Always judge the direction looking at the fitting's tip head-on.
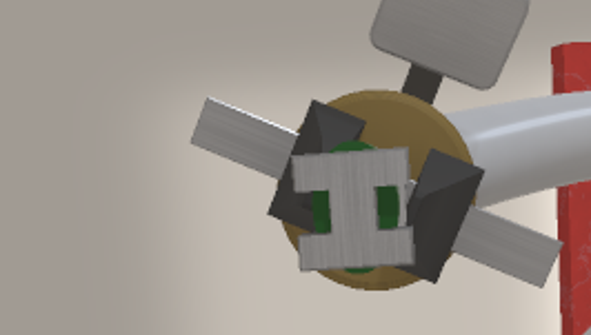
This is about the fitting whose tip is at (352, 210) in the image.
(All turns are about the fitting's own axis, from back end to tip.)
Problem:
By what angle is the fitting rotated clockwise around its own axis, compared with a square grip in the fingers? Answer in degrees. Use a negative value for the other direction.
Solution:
-26
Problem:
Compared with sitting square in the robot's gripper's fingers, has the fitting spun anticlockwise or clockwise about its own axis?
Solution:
Anticlockwise
